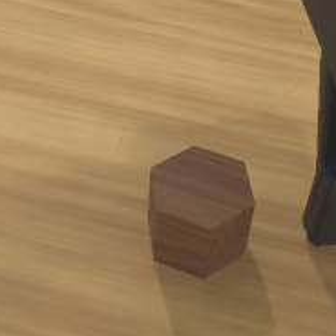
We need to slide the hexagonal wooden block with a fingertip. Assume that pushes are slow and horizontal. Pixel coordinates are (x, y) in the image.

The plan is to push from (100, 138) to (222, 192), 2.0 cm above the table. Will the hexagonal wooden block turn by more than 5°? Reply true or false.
true
